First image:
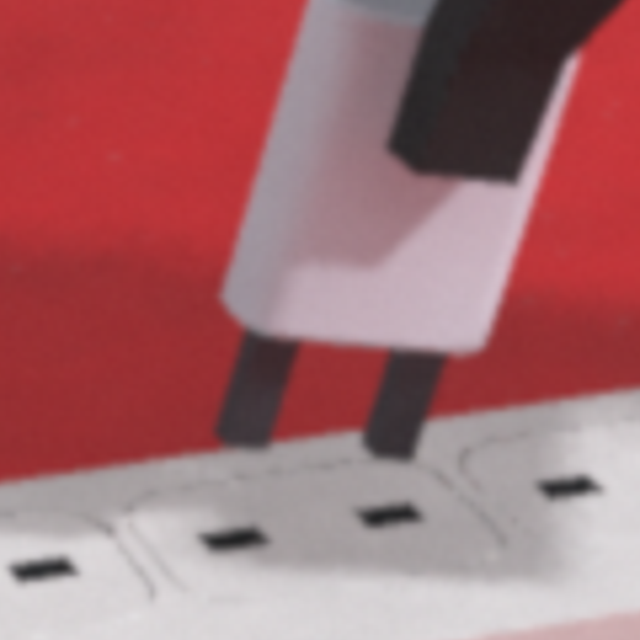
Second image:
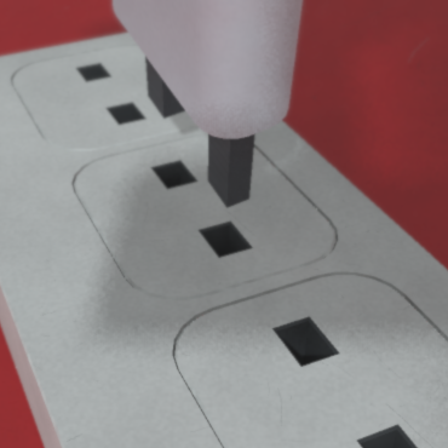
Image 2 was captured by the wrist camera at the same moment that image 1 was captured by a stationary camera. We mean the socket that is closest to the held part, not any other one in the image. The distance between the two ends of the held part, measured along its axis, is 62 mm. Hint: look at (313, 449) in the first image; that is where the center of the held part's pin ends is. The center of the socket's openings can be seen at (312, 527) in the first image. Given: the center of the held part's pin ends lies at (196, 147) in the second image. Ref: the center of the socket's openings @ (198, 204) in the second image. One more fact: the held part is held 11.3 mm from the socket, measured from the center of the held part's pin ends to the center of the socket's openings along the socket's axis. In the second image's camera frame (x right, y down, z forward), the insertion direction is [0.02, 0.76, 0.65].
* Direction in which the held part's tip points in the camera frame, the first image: [-0.26, 0.87, 0.41]
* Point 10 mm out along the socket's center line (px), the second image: (196, 154)

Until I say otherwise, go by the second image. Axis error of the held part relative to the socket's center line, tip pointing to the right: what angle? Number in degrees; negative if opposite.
-1
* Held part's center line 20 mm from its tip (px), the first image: (356, 312)

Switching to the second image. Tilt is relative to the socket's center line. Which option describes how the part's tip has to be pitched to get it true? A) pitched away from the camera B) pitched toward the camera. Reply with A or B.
B

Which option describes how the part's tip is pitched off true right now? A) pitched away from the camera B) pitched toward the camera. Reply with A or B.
A
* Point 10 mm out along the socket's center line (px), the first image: (313, 458)
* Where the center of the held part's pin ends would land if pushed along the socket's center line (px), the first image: (312, 527)
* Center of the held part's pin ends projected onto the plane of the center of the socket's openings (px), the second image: (197, 204)

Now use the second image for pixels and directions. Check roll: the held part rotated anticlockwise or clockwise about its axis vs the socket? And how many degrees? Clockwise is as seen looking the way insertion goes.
Anticlockwise, 4 degrees

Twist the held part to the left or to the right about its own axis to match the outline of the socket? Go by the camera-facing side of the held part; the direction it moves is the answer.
Left
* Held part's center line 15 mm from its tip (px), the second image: (196, 74)
